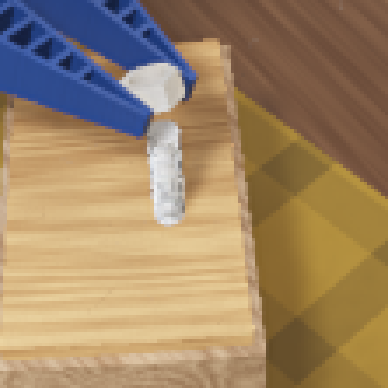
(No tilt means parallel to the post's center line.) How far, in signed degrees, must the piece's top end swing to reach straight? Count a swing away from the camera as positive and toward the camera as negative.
-22°
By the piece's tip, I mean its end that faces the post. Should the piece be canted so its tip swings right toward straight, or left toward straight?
Left
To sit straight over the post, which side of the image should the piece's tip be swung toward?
Left
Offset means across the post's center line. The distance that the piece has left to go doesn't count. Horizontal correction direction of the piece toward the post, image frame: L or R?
R
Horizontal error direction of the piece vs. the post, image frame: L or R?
L
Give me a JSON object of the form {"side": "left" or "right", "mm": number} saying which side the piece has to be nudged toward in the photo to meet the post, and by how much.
{"side": "right", "mm": 1.3}
